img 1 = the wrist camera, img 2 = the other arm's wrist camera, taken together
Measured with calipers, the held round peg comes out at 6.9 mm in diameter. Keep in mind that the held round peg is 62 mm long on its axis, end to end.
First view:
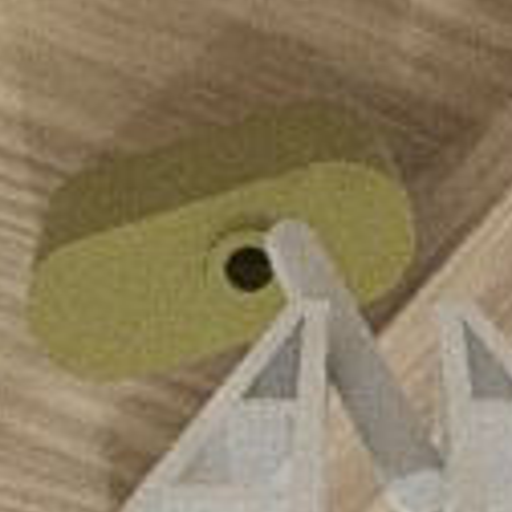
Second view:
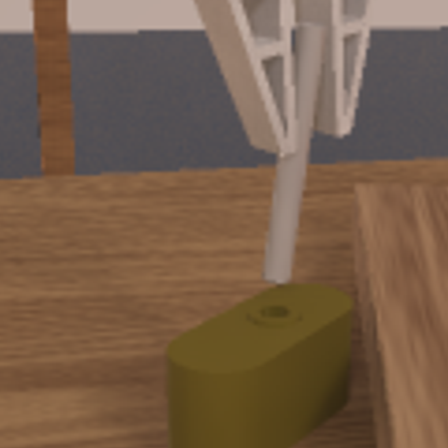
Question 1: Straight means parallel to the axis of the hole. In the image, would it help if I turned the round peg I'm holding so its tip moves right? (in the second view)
Yes

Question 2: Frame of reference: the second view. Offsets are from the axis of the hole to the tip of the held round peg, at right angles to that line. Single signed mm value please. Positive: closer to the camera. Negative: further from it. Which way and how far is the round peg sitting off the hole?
-8.4

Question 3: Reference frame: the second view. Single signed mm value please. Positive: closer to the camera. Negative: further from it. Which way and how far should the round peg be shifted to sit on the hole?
8.4

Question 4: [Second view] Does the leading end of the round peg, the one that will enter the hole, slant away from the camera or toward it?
toward

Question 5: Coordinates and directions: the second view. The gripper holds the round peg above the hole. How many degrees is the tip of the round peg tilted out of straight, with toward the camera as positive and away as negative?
+5°

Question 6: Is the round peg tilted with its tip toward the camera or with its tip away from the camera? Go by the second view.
It's tilted 5° with its tip toward the camera.
